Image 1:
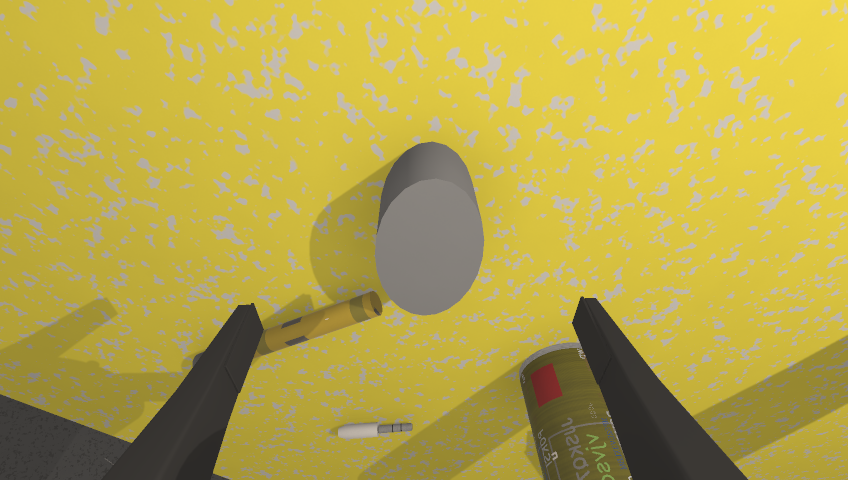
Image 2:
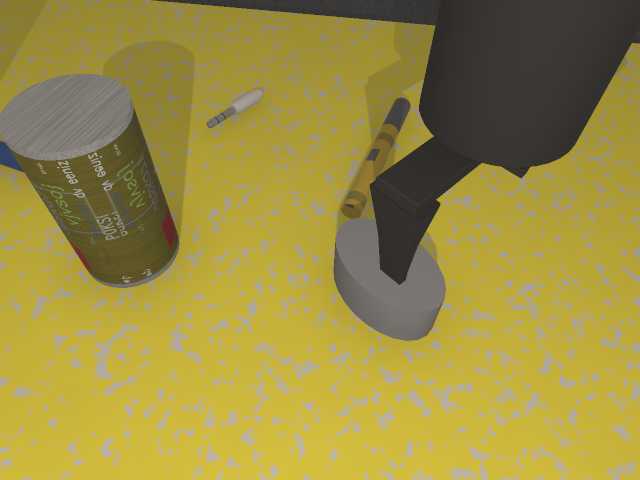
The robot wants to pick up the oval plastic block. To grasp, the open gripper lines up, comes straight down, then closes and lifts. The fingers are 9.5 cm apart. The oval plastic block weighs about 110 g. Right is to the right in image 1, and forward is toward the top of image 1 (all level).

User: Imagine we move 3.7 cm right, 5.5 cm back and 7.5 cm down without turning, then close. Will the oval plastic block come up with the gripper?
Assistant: No.

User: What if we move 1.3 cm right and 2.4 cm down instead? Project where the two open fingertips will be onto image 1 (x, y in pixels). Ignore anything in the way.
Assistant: (318, 263) and (590, 258)

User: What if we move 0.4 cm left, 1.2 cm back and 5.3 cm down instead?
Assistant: (294, 241) and (519, 237)
